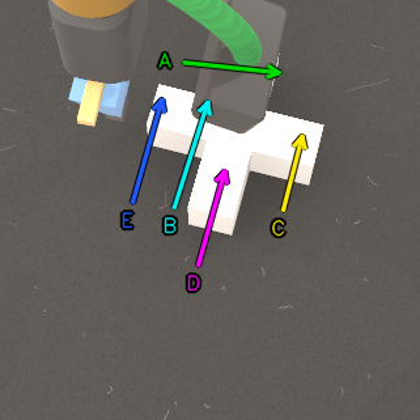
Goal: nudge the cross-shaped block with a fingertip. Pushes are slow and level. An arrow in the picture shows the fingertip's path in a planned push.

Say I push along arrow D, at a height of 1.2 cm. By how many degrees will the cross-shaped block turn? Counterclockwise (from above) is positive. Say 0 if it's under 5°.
0
